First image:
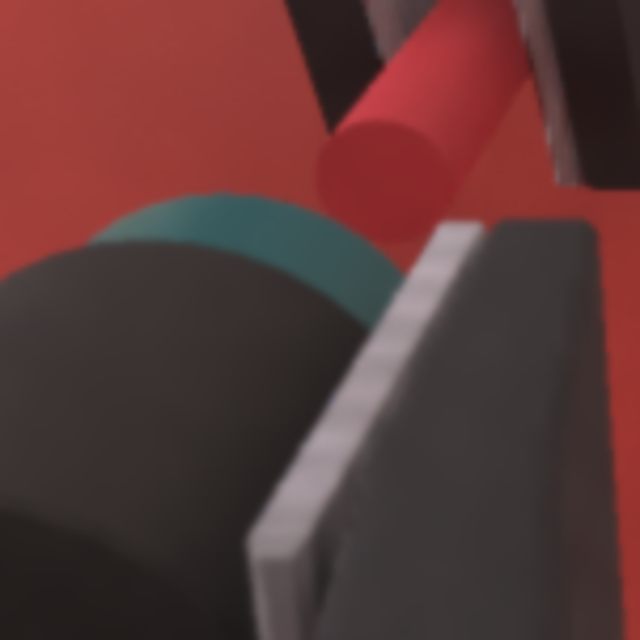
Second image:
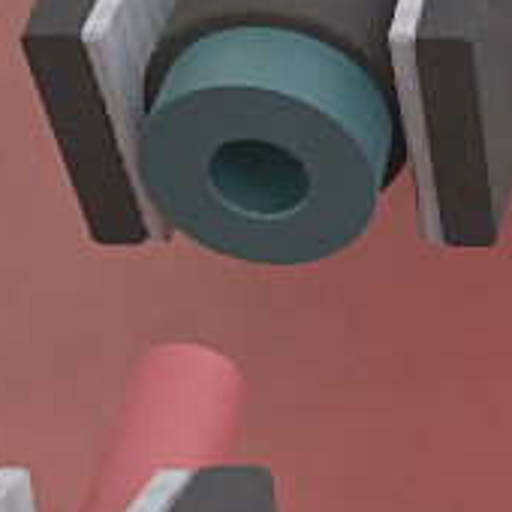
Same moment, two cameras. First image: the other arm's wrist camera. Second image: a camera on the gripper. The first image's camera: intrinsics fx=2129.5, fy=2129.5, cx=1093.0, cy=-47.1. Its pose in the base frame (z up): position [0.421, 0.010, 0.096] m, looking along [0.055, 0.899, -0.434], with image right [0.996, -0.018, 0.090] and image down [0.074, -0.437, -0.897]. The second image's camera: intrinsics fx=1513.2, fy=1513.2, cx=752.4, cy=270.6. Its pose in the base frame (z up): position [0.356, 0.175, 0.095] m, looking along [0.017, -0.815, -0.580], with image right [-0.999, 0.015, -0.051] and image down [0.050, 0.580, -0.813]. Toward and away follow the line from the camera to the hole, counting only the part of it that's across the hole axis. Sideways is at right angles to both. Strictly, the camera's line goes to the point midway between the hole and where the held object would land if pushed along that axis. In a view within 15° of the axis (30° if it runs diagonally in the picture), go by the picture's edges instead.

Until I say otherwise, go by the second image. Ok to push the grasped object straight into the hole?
Yes. It's lined up and straight, so push it straight in.
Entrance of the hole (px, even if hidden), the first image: (245, 381)
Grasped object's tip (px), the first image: (383, 182)
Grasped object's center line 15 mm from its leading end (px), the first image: (459, 73)
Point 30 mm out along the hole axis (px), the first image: (438, 105)
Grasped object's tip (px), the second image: (190, 380)
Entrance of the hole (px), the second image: (258, 179)
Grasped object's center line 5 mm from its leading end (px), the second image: (169, 442)
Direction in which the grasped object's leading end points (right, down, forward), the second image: [-0.02, -0.69, 0.73]
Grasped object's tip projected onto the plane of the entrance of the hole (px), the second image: (257, 178)
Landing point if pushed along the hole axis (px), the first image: (245, 379)
